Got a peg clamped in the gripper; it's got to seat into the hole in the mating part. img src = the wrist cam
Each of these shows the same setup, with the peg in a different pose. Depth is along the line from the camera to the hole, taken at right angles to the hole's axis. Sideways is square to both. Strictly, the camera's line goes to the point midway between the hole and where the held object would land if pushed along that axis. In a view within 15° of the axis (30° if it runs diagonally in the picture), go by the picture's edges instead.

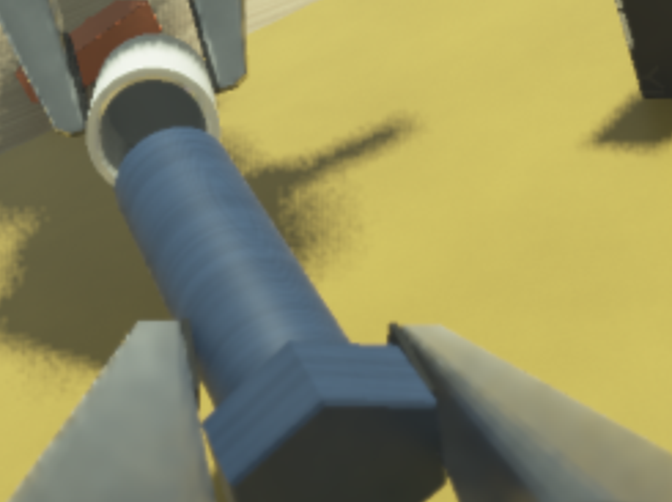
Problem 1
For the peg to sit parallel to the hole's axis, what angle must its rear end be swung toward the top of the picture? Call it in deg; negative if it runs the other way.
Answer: 15

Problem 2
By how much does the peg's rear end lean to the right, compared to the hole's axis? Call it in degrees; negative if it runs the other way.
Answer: 16

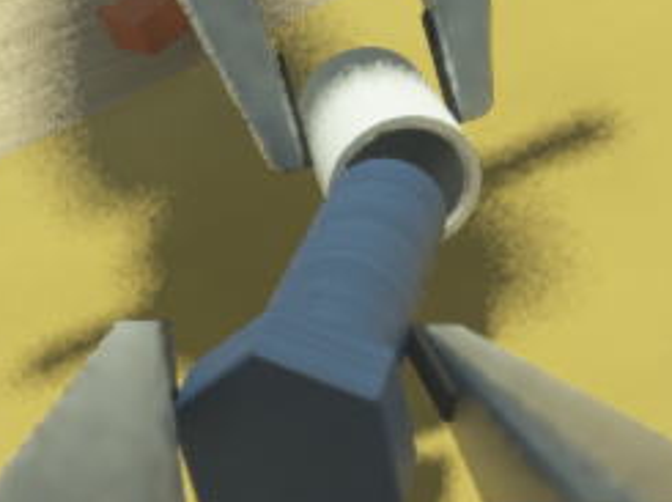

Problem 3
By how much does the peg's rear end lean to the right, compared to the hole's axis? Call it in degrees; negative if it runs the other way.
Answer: -18

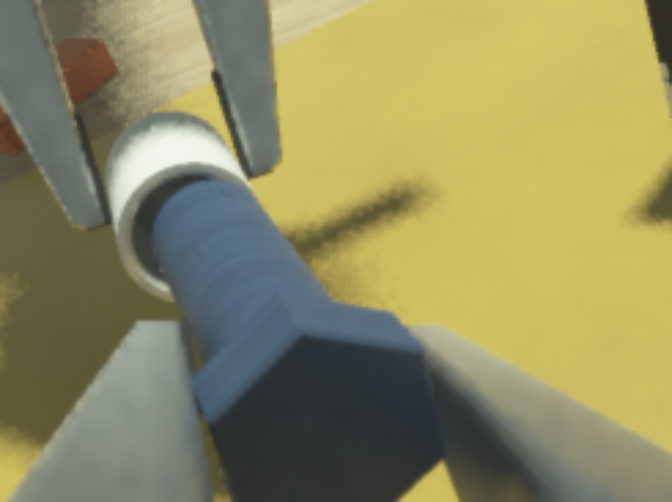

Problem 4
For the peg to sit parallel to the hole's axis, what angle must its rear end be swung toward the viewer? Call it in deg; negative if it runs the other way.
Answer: 1

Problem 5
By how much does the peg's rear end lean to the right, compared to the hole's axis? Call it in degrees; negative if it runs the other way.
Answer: 3

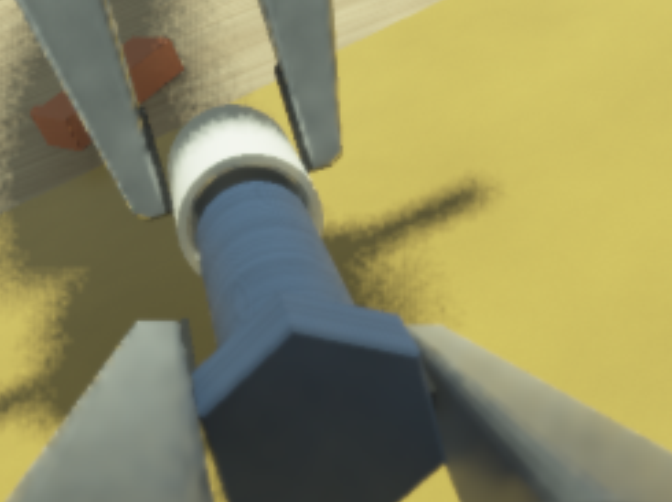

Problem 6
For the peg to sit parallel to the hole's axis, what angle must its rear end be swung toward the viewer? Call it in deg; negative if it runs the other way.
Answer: 0

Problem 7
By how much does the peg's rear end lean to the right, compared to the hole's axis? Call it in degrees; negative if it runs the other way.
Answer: 0

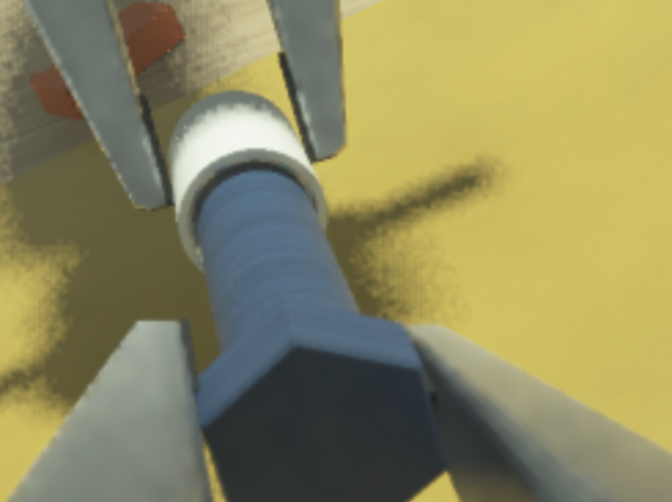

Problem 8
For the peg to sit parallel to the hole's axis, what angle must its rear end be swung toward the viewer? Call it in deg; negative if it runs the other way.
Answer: 0

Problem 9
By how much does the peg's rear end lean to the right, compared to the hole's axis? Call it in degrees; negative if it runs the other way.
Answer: 0

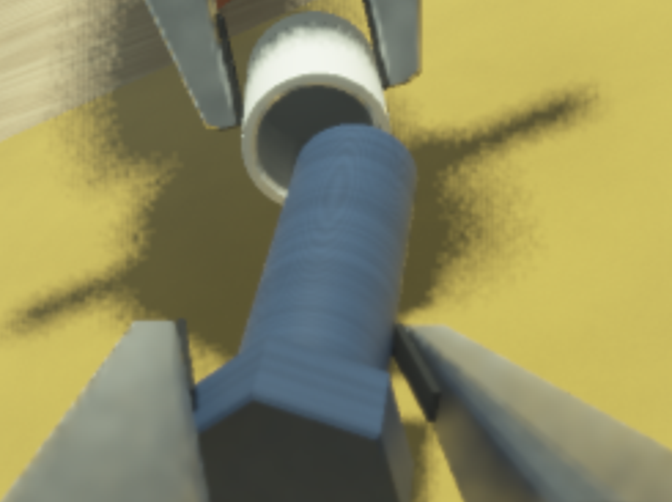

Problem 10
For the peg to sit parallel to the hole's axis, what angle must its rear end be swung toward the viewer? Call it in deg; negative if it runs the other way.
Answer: 7

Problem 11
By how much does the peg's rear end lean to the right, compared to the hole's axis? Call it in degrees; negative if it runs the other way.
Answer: -10

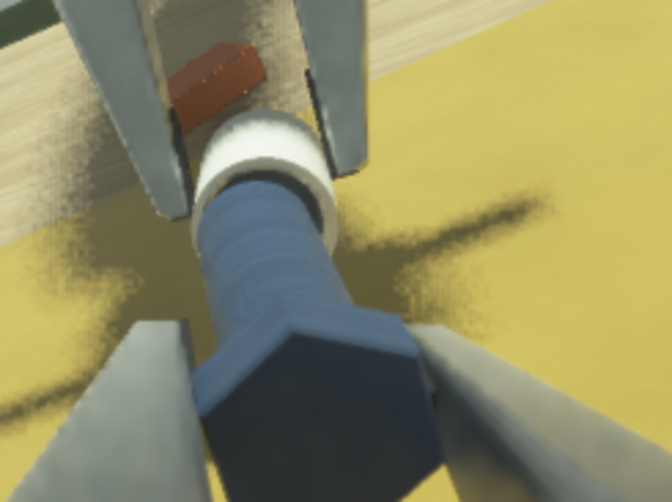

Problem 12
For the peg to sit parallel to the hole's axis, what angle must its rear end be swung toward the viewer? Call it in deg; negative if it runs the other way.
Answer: 1

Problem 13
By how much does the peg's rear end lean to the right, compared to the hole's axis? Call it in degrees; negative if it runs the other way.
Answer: 7

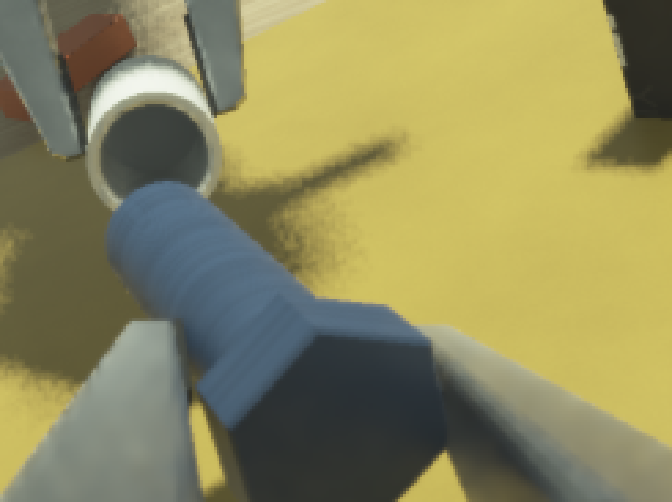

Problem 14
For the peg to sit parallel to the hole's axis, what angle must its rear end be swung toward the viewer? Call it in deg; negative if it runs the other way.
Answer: 3

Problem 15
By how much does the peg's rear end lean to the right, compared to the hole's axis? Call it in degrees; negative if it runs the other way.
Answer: 15
